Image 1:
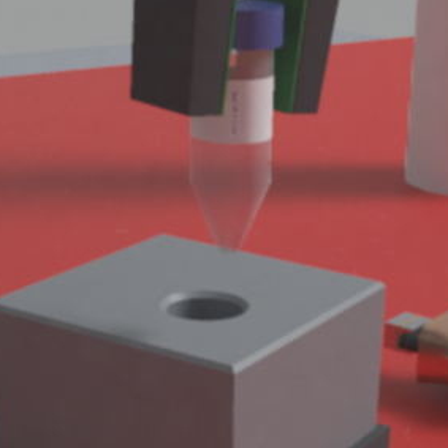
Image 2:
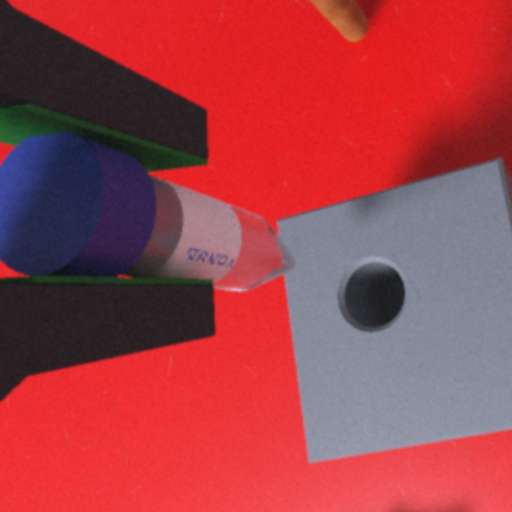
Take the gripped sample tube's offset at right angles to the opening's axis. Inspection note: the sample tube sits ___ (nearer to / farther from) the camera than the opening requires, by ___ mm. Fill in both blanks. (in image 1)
Nearer to, 13.2 mm
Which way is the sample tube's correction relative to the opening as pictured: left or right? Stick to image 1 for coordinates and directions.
Left
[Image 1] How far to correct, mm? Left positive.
5.1 mm
